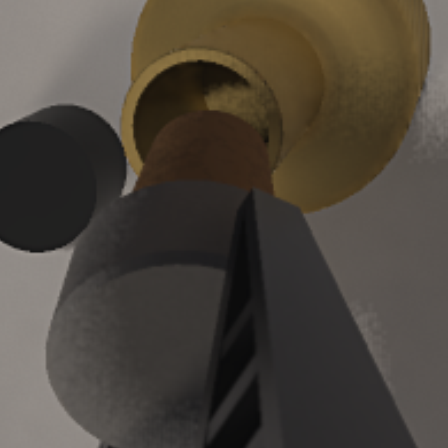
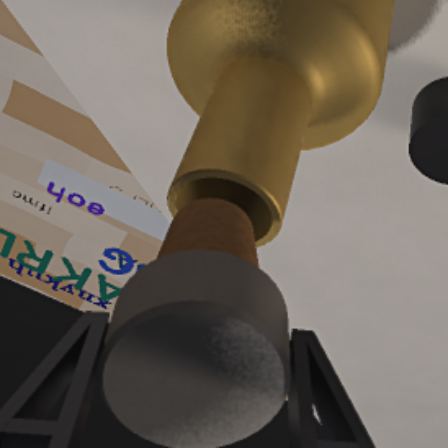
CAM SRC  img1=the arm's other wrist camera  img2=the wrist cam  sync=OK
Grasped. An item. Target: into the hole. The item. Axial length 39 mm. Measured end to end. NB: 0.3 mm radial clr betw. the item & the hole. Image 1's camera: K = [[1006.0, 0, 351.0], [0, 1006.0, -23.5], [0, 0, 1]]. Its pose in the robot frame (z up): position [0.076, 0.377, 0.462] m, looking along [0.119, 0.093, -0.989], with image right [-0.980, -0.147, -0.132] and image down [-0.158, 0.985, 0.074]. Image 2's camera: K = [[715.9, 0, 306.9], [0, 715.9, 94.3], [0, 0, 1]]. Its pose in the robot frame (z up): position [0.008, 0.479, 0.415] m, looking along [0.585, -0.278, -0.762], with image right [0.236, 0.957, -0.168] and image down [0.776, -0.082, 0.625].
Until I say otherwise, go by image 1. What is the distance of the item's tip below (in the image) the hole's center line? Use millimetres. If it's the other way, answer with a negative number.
2.2
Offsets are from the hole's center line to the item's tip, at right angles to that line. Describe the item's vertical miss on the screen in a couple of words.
Too far down
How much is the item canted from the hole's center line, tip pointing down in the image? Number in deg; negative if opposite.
-18
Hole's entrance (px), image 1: [200, 129]
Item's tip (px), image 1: [209, 161]
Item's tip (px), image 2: [211, 234]
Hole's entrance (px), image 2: [223, 212]
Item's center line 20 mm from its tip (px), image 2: [204, 299]
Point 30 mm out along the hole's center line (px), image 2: [181, 336]
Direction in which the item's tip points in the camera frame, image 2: [-0.06, -0.38, 0.92]
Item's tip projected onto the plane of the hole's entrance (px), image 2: [224, 198]
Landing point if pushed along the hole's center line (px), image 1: [227, 145]
